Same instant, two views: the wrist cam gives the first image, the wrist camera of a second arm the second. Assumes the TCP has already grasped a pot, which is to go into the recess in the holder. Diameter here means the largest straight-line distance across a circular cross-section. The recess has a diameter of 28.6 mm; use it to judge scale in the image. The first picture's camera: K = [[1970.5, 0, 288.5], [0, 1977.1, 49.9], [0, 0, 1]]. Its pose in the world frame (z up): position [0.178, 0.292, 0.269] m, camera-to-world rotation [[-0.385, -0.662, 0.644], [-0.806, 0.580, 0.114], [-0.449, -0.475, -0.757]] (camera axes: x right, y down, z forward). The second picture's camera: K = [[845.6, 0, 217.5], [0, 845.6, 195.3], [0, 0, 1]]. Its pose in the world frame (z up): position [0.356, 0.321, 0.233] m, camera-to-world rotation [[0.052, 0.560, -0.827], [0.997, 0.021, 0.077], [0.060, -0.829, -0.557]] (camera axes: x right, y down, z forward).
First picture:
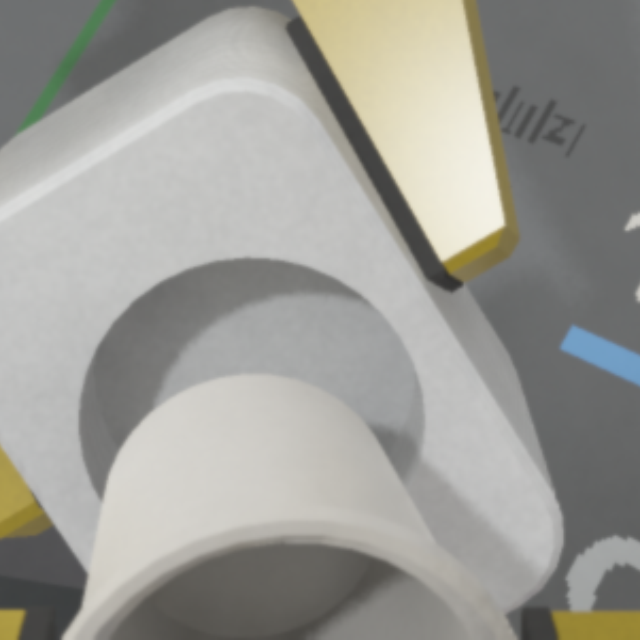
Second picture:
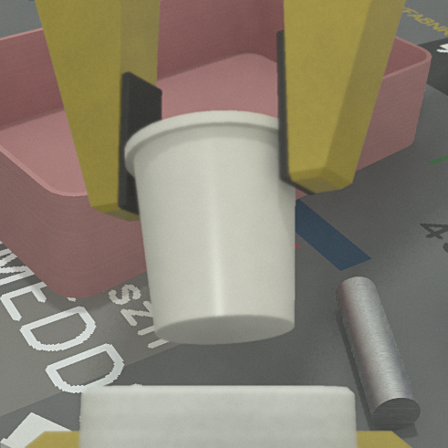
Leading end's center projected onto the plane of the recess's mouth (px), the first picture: (252, 459)

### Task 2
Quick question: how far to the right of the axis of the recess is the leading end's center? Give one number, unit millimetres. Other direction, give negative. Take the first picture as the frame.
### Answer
0.2

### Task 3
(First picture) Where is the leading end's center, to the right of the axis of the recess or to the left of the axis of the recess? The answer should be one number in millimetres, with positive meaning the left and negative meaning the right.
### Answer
-0.2
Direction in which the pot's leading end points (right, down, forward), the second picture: [0.06, 0.93, -0.35]
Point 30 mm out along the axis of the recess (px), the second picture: (215, 208)
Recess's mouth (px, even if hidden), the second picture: (215, 393)
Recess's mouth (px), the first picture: (251, 424)
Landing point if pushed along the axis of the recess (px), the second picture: (225, 394)
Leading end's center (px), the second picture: (224, 330)

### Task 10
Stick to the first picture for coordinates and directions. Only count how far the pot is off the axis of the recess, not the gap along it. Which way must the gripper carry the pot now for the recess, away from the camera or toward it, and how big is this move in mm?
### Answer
Toward the camera, 3.0 mm.

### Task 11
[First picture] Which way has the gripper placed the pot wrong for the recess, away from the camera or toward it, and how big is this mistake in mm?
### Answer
Away from the camera, 3.0 mm.
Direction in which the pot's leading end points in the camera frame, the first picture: [-0.10, -0.24, 0.97]
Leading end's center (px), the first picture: (249, 510)
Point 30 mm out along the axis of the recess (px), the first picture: (243, 593)

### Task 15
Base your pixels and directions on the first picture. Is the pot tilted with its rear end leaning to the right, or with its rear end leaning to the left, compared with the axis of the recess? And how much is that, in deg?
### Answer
5.7 degrees right
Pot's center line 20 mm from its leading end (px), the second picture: (217, 215)
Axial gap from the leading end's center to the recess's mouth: 10.1 mm
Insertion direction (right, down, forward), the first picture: [0.00, -0.19, 0.98]

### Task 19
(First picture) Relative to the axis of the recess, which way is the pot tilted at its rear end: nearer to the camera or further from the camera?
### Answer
Further
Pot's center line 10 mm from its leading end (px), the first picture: (260, 574)

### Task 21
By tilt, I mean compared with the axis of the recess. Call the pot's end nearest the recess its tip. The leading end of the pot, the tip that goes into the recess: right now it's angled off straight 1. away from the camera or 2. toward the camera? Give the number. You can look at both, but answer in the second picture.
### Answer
2

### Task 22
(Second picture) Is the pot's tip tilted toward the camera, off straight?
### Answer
Yes.
